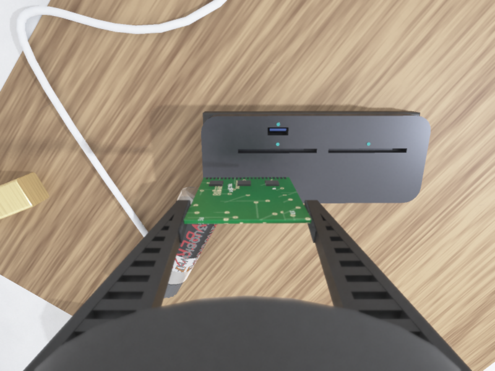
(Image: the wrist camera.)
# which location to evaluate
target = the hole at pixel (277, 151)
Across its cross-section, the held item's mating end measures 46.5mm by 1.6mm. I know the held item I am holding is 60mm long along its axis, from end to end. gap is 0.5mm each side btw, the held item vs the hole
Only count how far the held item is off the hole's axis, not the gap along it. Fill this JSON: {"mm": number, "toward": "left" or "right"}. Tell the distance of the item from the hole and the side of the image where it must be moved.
{"mm": 18.9, "toward": "right"}
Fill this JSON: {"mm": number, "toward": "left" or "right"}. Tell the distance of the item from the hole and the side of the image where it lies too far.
{"mm": 18.9, "toward": "left"}
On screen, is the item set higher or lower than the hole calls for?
lower
